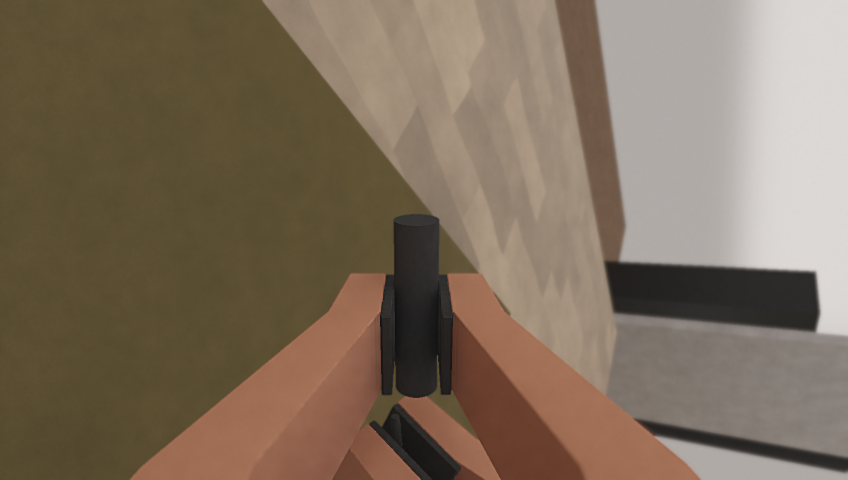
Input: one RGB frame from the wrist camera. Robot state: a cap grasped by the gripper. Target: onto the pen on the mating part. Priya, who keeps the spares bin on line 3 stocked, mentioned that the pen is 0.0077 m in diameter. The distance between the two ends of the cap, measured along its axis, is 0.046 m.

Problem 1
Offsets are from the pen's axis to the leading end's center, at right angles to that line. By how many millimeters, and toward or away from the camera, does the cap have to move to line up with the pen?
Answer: 4 mm away from the camera.

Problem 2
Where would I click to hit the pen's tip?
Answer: [395, 416]

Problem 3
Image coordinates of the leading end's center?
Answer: [416, 386]

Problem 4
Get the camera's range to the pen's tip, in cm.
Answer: 15.6 cm

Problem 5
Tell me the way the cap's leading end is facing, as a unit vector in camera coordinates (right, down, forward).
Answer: [0.00, 0.96, 0.29]

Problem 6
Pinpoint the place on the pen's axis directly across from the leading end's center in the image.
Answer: [394, 379]

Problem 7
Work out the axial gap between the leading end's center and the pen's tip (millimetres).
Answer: 12

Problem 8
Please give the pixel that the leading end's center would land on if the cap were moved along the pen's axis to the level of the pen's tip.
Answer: [416, 423]

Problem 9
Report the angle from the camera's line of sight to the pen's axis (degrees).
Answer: 54.6
